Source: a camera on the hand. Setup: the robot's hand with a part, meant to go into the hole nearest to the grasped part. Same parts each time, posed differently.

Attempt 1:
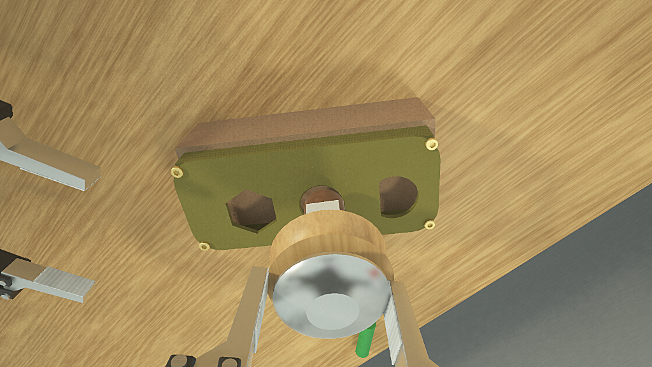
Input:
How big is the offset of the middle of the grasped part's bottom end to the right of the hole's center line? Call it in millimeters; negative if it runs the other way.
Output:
1.4
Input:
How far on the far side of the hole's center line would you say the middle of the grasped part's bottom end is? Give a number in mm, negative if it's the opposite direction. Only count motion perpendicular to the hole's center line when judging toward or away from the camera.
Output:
-6.3
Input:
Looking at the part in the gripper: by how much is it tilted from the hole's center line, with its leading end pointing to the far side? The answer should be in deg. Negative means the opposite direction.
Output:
-1

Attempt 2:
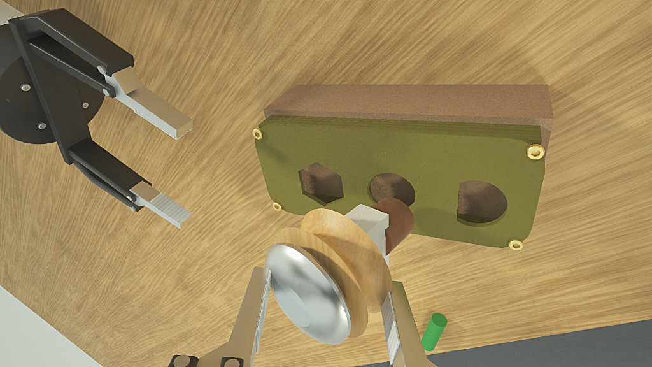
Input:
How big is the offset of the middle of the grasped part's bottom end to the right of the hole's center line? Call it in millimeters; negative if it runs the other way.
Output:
7.1
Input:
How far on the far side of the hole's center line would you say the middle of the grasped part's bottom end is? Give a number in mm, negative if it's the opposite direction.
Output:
1.8

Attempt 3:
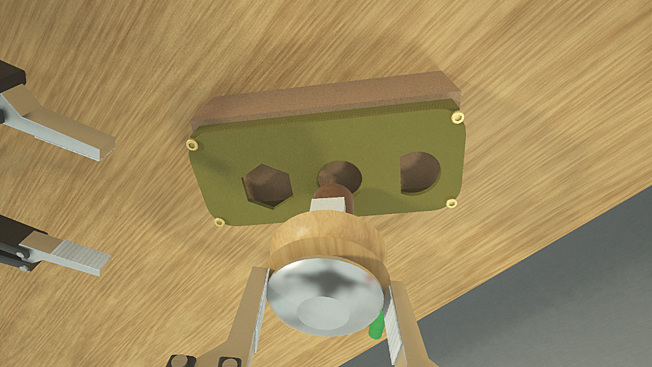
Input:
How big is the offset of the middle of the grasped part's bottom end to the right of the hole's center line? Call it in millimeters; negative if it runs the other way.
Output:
-3.8
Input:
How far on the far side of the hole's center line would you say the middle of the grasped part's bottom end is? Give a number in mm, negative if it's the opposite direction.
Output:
5.0
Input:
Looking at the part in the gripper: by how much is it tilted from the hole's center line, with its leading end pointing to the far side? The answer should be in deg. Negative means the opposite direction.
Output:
-2
